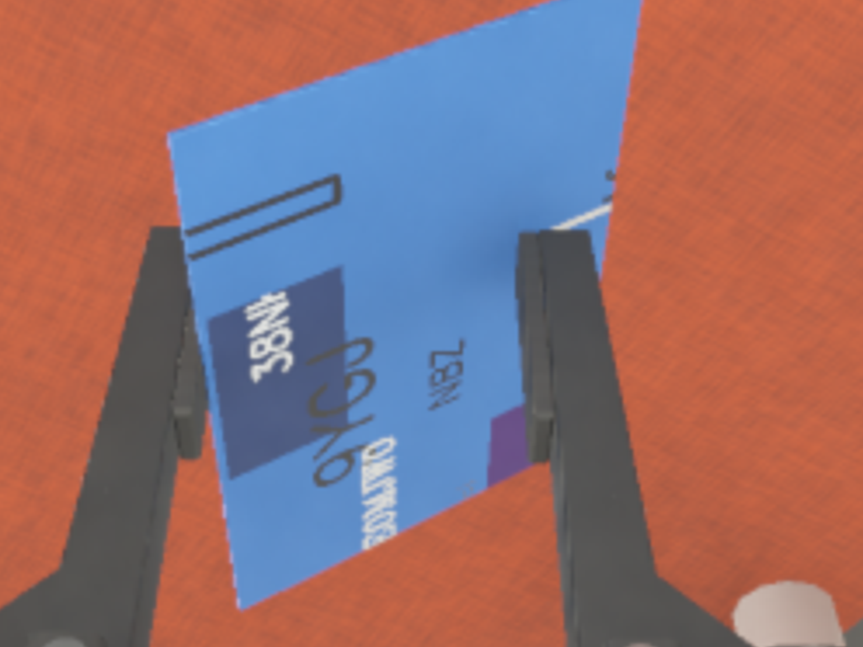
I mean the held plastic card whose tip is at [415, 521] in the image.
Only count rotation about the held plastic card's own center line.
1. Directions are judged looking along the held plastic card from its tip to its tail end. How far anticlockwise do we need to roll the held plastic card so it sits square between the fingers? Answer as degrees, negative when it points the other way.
30
